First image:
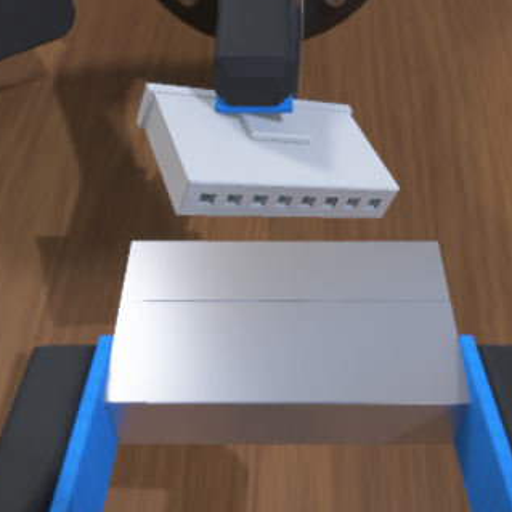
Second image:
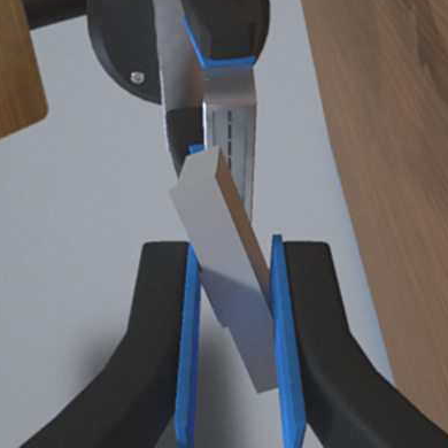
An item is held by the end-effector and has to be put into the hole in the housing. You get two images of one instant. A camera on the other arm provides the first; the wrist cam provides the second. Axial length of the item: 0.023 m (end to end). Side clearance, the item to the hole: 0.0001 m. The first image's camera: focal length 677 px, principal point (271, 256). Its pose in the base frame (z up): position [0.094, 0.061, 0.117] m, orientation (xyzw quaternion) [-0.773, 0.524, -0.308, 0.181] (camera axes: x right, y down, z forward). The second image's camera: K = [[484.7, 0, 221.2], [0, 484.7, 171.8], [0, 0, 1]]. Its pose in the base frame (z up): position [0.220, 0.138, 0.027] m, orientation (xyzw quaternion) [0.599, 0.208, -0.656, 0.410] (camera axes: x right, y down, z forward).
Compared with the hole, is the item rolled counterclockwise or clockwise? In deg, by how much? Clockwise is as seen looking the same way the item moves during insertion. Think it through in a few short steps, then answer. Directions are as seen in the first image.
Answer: Across its leading end, its midline runs from (183, 199) to (390, 204)
Matched to the hole, that would run from (179, 232) to (403, 174)
So it's rolled about 21° counterclockwise
Final answer: 21° counterclockwise
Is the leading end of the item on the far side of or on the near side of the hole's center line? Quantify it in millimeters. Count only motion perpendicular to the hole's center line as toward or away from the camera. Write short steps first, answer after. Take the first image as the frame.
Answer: The first image: leading end at (295, 202), hole at (284, 264)
The second image: leading end at (236, 232), hole at (229, 183)
Let g be the gap along the axis, d the offset away from the first image's camera, and s the offset to the right in the first image
s ≈ 1.8 mm
In the first image it looks 9.5 mm out along the axis: 0.77 g - 0.64 d + 0.01 s = 9.5
In the second image it looks 1.3 mm across the axis (right is positive): 1.0 d - 0.05 s = 1.3
Solving: g = 13.5 mm, d = 1.4 mm
Final answer: 1.4 mm to the far side
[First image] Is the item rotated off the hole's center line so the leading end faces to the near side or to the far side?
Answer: far side
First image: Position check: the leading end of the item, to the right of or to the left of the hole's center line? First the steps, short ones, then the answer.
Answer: Leading end at (295, 202), hole at (284, 264)
Gap along the axis ≈ 13.4 mm
Pushed straight in, it lands at (297, 270)
Its miss has a component of 13.1 px right
Scale that way ≈ 7.19 px/mm
Offset = 13.1 / 7.19 = 1.8 mm
Final answer: right
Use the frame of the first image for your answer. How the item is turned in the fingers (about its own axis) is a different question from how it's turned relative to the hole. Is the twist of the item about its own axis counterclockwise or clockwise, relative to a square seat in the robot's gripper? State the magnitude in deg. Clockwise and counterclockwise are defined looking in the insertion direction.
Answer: 21° counterclockwise
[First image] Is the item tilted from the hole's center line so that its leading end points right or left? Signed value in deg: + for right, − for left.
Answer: 20
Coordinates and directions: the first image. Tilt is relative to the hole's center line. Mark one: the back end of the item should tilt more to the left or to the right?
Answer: right
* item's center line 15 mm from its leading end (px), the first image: (263, 140)
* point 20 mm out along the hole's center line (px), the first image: (283, 166)
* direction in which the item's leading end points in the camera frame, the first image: [0.34, 0.73, -0.59]
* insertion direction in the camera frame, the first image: [0.00, 0.76, -0.65]
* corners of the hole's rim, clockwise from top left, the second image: (212, 110), (247, 110), (243, 243), (215, 243)
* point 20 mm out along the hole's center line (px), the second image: (230, 250)
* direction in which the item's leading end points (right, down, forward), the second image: [0.03, -0.30, 0.96]
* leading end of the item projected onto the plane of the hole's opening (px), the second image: (235, 190)
